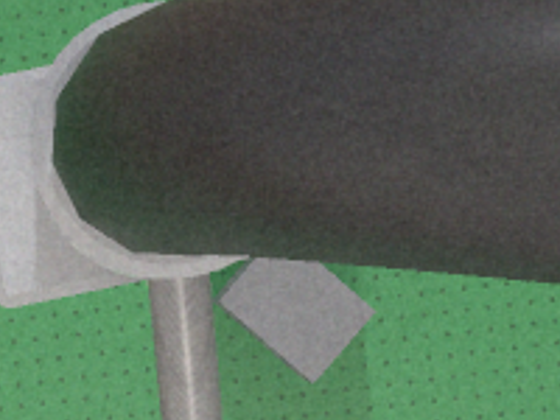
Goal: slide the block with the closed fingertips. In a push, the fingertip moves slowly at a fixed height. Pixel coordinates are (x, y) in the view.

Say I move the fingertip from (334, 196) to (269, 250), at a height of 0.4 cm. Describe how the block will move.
It slides, and turns counterclockwise by about 40° (seen from above).
